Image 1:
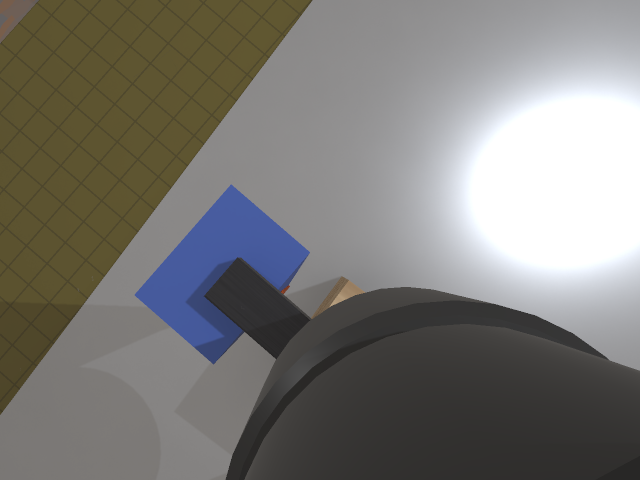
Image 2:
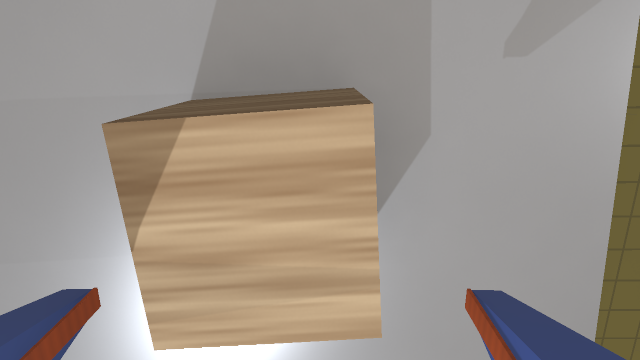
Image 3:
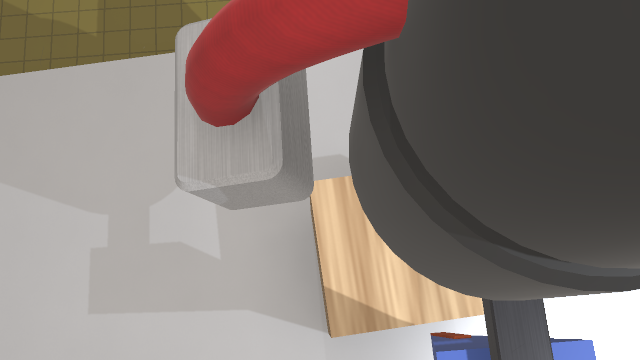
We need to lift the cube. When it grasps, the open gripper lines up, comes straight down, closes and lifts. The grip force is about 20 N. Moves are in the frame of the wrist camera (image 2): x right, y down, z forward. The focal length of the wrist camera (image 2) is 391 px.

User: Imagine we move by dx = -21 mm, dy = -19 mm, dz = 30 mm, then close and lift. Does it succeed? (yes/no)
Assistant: no

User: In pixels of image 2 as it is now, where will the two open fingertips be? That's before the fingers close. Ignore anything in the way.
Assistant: (86, 204) and (359, 204)

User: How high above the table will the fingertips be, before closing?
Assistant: 39 mm

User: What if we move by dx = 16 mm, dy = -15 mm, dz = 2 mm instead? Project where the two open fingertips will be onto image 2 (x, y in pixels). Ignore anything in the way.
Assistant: (172, 228) and (529, 228)

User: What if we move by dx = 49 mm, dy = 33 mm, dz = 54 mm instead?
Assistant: (313, 342) and (543, 343)
